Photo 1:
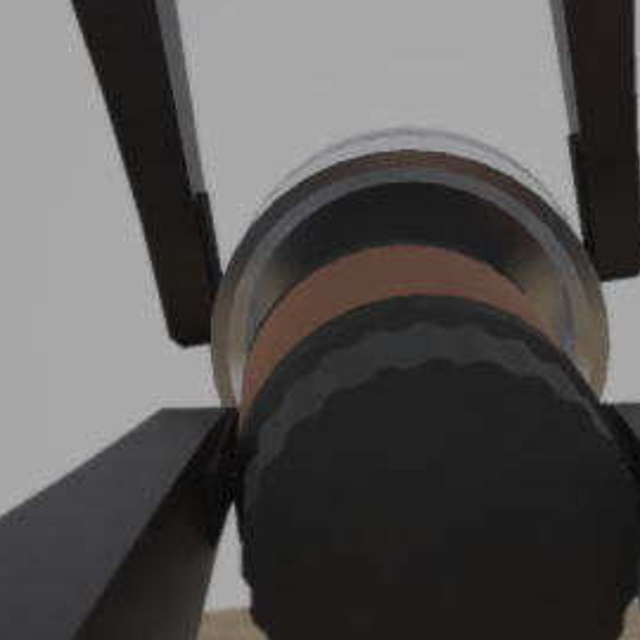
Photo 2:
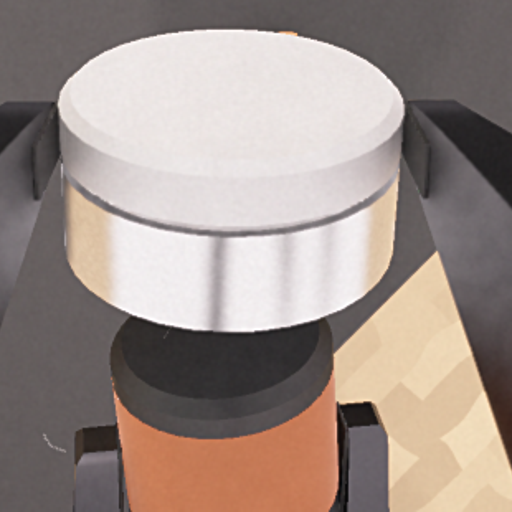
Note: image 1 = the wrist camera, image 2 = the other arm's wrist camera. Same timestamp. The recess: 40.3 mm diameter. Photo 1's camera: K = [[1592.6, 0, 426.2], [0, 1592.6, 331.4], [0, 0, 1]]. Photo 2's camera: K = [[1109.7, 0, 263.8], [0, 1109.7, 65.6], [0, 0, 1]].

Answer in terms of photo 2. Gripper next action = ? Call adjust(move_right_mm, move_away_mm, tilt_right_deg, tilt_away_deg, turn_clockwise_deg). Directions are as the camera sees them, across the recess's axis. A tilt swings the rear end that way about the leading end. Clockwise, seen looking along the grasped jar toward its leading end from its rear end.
adjust(1.1, -0.1, -5, -1, 0)
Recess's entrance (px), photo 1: (410, 348)
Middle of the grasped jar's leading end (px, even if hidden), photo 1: (400, 391)
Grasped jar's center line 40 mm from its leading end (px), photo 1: (435, 518)
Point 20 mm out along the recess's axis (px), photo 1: (409, 395)
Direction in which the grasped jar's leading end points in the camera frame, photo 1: [-0.09, -0.24, 0.97]
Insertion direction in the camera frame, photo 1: [-0.01, -0.24, 0.97]
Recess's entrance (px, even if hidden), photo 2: (229, 233)
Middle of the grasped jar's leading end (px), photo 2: (220, 333)
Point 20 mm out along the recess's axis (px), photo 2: (227, 344)
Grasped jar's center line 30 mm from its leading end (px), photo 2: (233, 482)
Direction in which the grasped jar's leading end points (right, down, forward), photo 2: [-0.06, -0.92, -0.39]
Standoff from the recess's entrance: 17.8 mm
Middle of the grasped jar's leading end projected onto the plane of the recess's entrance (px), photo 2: (222, 233)
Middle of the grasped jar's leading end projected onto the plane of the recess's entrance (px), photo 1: (401, 350)
